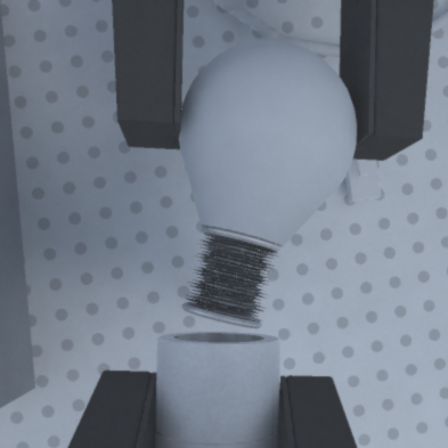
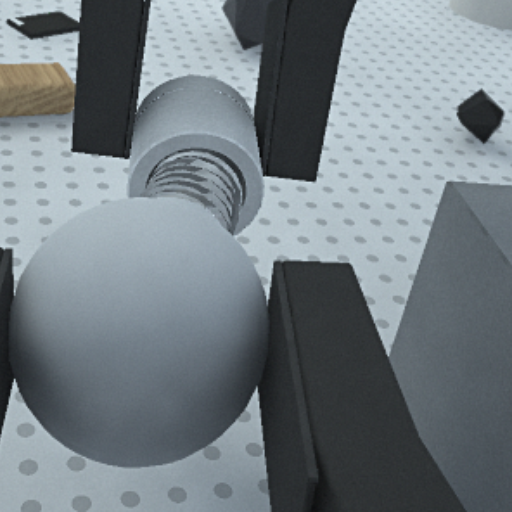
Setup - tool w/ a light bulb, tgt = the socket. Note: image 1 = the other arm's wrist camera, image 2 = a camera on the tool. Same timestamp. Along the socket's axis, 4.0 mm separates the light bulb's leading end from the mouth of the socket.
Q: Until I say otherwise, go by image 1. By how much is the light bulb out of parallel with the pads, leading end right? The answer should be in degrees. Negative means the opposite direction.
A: -13

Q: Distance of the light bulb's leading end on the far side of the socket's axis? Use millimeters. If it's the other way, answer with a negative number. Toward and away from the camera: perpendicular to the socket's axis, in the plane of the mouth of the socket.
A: -2.7

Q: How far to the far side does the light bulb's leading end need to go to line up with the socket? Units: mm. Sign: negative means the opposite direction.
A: 2.7

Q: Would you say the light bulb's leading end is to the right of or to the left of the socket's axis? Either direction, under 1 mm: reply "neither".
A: neither

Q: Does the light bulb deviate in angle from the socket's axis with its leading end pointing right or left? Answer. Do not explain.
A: Left
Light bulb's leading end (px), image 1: [221, 318]
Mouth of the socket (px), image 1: [219, 337]
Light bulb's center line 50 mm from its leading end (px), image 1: [282, 76]
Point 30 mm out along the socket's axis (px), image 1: [222, 190]
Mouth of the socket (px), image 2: [195, 192]
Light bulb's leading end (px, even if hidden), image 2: [197, 191]
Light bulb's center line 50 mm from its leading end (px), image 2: [115, 388]
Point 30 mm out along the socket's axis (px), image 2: [199, 298]
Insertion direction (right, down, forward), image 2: [-0.04, -0.44, 0.90]
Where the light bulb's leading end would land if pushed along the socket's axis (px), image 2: [196, 179]
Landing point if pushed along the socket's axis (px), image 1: [220, 338]

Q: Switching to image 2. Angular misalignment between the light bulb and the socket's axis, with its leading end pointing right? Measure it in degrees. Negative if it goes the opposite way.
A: 13

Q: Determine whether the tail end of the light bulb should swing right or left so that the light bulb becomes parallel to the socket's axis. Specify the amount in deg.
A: Right, 13 degrees
